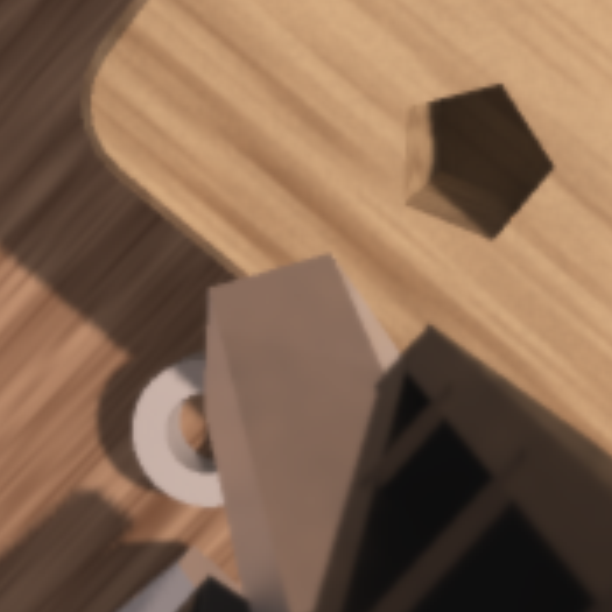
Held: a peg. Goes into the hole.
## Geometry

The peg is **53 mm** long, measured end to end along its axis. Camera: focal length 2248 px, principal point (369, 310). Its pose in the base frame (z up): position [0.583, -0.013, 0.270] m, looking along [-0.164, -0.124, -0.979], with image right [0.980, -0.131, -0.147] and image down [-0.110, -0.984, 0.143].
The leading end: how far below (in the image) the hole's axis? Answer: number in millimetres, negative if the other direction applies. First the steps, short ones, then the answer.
Leading end at (292, 349), hole at (471, 160)
Gap along the axis ≈ 62.8 mm
Pushed straight in, it lands at (450, 196)
Its miss has a component of 36.1 px toward the bottom of the picture
Scale that way ≈ 10.13 px/mm
Offset = 36.1 / 10.13 = 3.6 mm
Answer: 3.6
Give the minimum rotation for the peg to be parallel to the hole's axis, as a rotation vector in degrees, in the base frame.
[-8, -19, -2]
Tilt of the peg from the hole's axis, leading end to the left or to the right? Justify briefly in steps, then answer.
Leading end at (292, 349)
20 mm back along its center line: (327, 452)
If it were straight, that would be at (214, 425)
The difference has a component of 107.7 px to the right
At about 15.47 px/mm, that's 107.7 / 15.47 = 7.0 mm
Its tail end leans asin(7.0 / 20) = 20° that way, so its leading end points to the left
Answer: Left
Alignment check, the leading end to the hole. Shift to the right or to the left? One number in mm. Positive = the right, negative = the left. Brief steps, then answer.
Leading end at (292, 349), hole at (471, 160)
Gap along the axis ≈ 62.8 mm
Pushed straight in, it lands at (450, 196)
Its miss has a component of 21.3 px to the left
Scale that way ≈ 10.12 px/mm
Offset = 21.3 / 10.12 = 2.1 mm
Answer: 2.1
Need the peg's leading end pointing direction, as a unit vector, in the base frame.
[-0.26, 0.20, -0.94]
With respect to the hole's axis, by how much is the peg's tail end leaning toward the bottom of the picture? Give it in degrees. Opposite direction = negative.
5
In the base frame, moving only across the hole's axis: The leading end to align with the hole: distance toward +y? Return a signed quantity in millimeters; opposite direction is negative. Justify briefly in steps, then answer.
Move to the right ≈ 2.1 mm, along [0.99, -0.15, 0.07]
Move toward the bottom of the picture ≈ -3.6 mm, along [-0.14, -0.99, -0.08]
y: 2.1 × -0.15 + -3.6 × -0.99 = 3.2 mm
Answer: 3.2
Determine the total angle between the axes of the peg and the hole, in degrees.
21 degrees
